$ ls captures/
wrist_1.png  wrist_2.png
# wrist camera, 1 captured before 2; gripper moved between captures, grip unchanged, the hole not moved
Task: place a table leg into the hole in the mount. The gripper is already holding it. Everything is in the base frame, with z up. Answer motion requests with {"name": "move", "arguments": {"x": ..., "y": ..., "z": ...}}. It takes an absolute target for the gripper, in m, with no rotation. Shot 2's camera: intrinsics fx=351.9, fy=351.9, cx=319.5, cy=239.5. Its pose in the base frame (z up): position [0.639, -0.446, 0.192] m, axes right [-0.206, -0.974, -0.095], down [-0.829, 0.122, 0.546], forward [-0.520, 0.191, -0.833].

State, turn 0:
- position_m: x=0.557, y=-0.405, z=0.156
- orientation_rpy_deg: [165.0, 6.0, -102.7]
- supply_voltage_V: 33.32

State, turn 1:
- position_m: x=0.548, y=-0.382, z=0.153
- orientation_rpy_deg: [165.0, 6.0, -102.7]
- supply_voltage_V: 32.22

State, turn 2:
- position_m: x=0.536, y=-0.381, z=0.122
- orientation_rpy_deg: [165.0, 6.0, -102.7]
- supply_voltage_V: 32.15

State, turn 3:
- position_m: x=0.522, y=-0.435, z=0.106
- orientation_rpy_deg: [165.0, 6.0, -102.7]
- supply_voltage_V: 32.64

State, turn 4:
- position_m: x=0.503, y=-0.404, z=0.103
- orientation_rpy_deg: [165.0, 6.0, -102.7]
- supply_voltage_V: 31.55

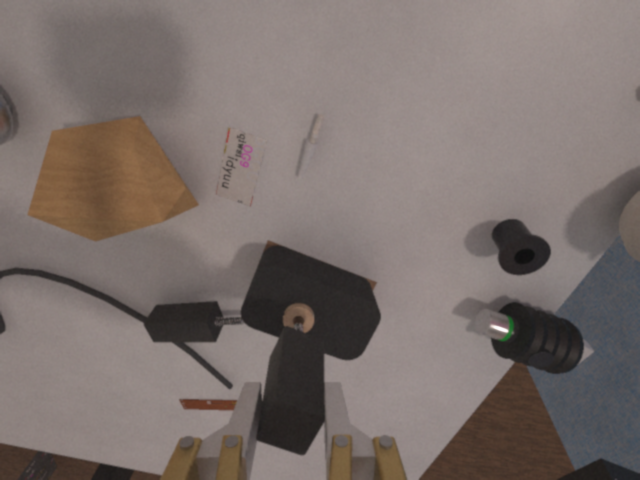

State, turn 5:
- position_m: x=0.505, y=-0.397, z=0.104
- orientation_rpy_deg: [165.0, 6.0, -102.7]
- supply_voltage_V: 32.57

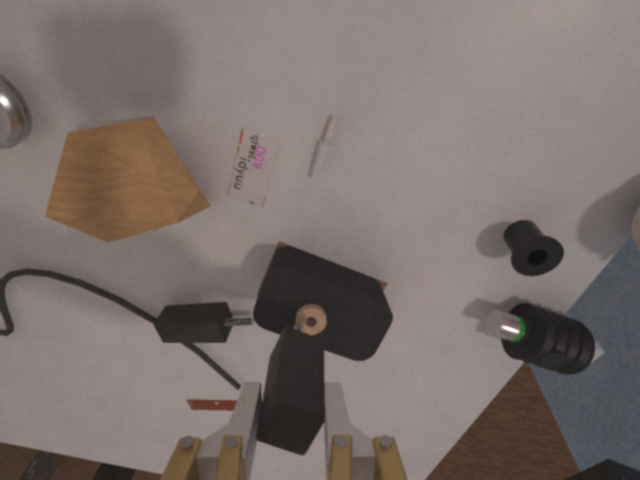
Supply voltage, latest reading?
32.57 V
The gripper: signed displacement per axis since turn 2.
x=-0.031, y=-0.016, z=-0.018
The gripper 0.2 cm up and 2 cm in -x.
{"name": "move", "arguments": {"x": 0.485, "y": -0.397, "z": 0.106}}
